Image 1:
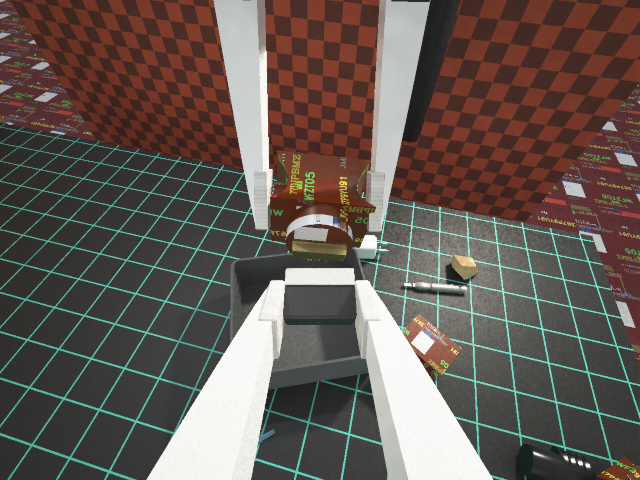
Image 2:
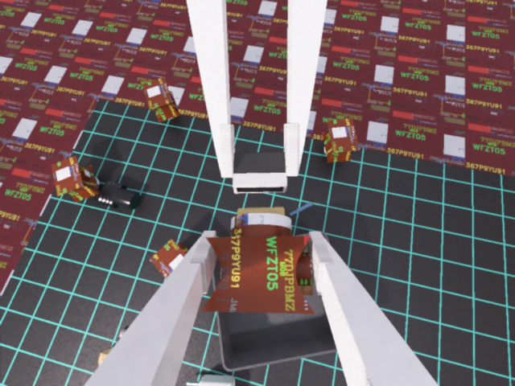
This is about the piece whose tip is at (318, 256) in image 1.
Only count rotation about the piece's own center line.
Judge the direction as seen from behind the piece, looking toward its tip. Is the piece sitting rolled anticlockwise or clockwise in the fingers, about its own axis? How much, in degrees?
anticlockwise, 6.6°
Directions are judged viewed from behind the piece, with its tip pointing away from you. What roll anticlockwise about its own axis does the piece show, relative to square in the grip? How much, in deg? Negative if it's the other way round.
6.6
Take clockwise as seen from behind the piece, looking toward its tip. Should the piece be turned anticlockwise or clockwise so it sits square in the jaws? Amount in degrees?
clockwise, 6.6°
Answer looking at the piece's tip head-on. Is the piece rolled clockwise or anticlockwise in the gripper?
clockwise
